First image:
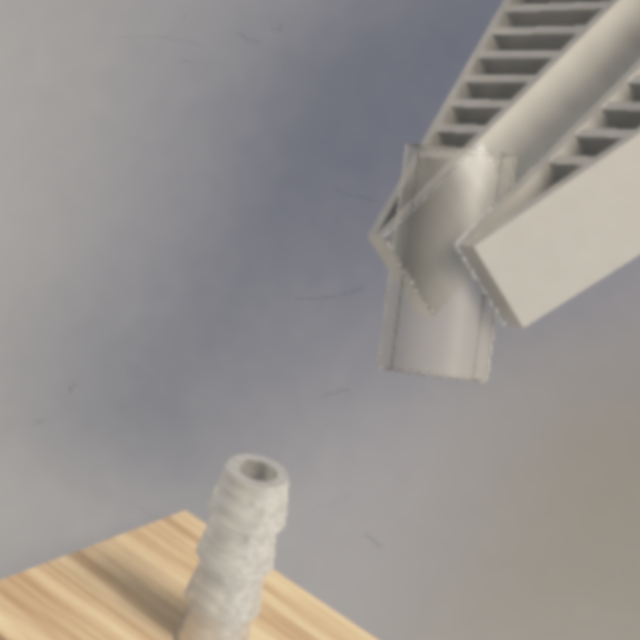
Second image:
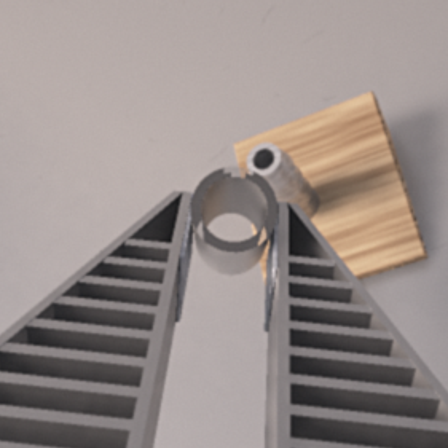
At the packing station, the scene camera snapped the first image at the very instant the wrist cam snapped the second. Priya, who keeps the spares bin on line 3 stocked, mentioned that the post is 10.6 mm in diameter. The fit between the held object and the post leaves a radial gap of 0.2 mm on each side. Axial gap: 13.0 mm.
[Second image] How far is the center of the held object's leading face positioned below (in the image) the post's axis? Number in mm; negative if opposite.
23.7
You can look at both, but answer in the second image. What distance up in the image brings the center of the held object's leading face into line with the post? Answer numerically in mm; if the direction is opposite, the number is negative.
23.7
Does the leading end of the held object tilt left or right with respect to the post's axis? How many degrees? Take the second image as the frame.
22° left
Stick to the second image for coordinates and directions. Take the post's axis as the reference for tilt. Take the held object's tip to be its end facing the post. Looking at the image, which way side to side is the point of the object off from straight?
Left
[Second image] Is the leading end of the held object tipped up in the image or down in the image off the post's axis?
Up
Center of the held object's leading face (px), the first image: [431, 374]
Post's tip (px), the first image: [257, 470]
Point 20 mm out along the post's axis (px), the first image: [293, 338]
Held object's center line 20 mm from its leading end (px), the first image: [451, 225]
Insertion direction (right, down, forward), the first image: [-0.16, 0.87, 0.46]
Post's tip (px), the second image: [263, 159]
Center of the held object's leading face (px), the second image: [230, 239]
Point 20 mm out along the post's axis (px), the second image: [231, 118]
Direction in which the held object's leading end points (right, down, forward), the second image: [0.01, 0.19, 0.98]
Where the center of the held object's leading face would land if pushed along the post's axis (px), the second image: [253, 259]
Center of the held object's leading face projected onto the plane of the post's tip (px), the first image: [406, 457]
